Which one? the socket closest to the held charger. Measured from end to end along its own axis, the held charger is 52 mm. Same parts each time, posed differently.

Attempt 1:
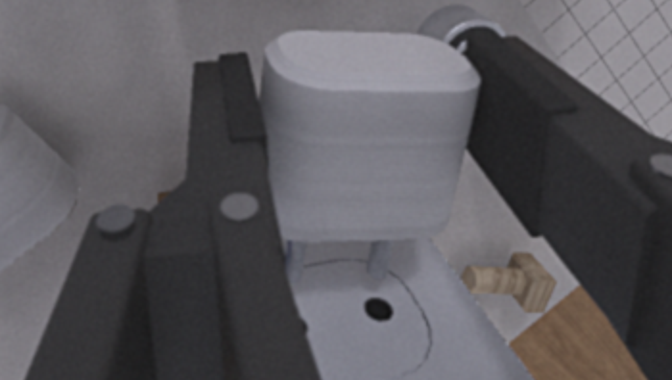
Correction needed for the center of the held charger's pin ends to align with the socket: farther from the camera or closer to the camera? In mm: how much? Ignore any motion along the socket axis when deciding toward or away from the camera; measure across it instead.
2.9 mm closer

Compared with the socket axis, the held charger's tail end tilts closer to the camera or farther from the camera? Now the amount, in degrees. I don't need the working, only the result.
3 degrees farther

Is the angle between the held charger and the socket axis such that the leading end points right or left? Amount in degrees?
7 degrees left
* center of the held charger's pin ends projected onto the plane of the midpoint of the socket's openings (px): [332, 305]
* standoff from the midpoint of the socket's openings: 8.1 mm

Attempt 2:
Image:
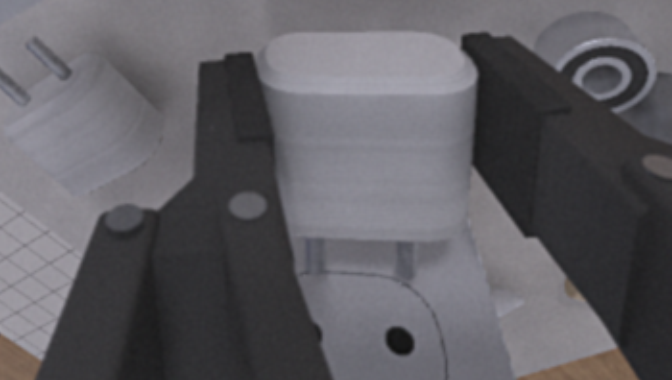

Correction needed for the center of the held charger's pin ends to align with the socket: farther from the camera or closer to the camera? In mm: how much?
6.9 mm closer

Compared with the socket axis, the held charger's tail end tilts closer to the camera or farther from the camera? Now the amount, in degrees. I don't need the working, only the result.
10 degrees farther

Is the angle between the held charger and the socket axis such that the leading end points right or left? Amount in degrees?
2 degrees right
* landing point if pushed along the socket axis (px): [358, 306]
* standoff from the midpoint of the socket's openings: 12.1 mm

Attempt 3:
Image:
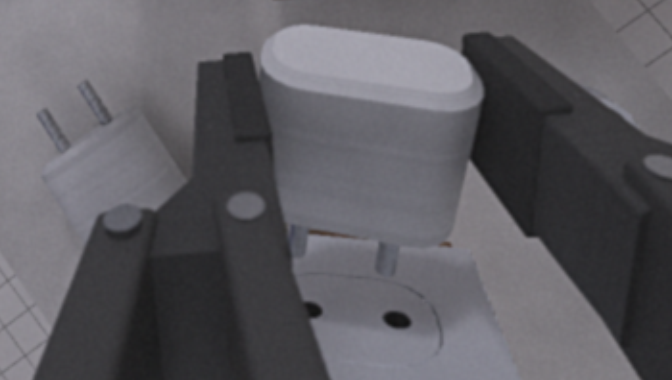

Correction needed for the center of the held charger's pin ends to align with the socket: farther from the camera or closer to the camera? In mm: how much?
2.4 mm farther

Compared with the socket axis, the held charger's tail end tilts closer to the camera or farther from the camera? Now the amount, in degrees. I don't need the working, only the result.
17 degrees closer

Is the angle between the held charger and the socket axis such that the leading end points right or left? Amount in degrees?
6 degrees left
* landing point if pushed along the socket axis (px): [340, 320]
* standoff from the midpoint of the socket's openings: 13.3 mm

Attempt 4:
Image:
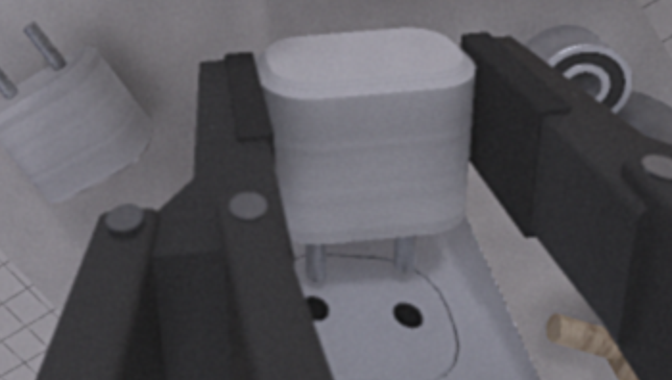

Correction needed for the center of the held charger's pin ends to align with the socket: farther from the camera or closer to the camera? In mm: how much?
5.9 mm closer

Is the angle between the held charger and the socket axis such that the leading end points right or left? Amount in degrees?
5 degrees right
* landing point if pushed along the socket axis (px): [358, 287]
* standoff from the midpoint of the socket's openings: 4.4 mm

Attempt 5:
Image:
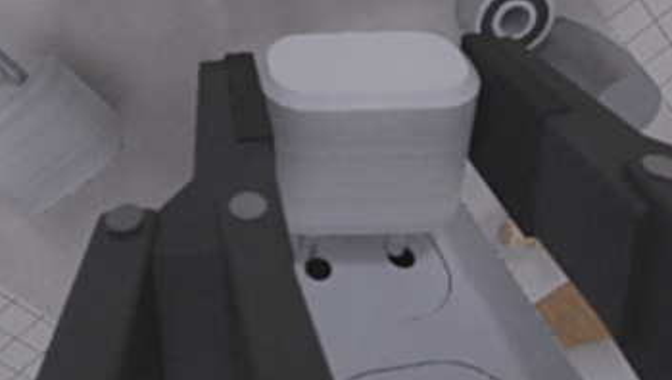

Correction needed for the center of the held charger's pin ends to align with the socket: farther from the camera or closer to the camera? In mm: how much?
1.1 mm closer

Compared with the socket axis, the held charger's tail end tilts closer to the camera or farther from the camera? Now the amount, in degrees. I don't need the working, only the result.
5 degrees closer

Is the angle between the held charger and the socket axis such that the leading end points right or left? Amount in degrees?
2 degrees left
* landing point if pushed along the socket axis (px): [350, 257]
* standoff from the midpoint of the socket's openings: 2.3 mm

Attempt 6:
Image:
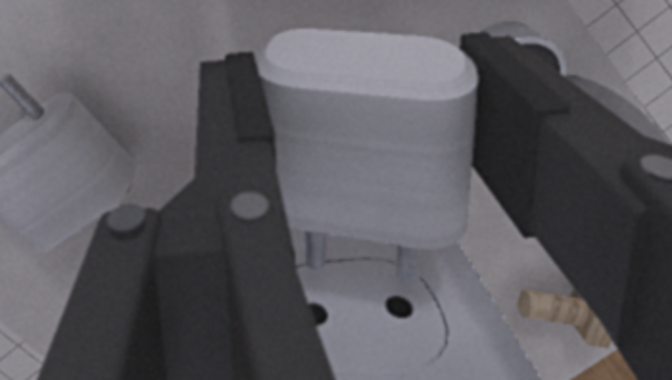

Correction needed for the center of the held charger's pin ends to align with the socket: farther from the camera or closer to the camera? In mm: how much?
1.8 mm farther

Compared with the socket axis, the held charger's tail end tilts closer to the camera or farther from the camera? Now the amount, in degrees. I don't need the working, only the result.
2 degrees closer

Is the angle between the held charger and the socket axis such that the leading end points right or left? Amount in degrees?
1 degree right
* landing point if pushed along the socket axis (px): [359, 317]
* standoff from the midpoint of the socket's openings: 12.2 mm

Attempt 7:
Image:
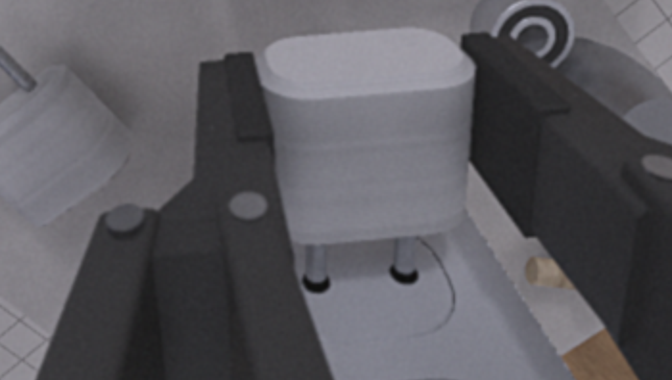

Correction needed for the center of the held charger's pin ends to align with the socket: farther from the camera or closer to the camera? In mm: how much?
0.0 mm

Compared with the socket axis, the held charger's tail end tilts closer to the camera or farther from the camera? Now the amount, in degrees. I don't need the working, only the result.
0 degrees

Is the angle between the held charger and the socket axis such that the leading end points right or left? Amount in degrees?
0 degrees
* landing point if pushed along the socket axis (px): [360, 277]
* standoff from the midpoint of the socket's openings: 1.7 mm
